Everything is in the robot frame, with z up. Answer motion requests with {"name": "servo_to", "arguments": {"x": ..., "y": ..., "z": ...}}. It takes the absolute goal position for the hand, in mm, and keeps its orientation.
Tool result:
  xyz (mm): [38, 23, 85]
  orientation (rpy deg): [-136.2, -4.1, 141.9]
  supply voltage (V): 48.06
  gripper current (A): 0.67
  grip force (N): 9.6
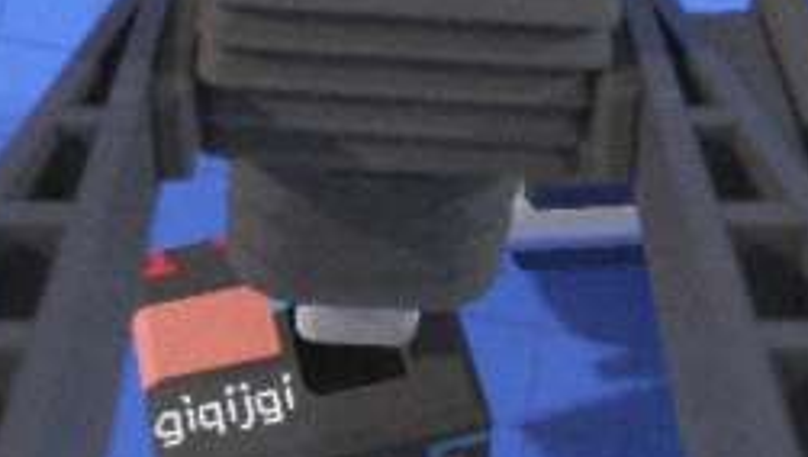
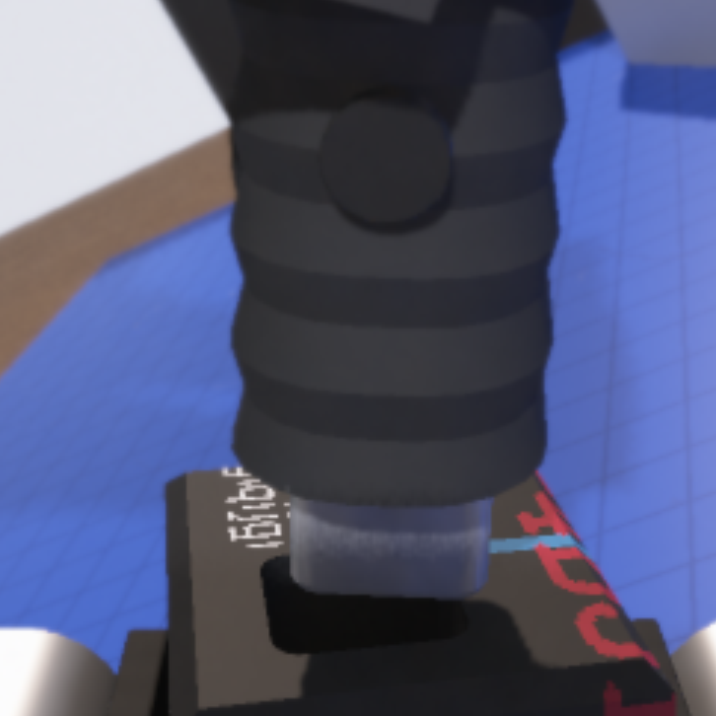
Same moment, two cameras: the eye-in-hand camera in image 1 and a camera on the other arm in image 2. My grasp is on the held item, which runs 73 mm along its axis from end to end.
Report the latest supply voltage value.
48.06 V
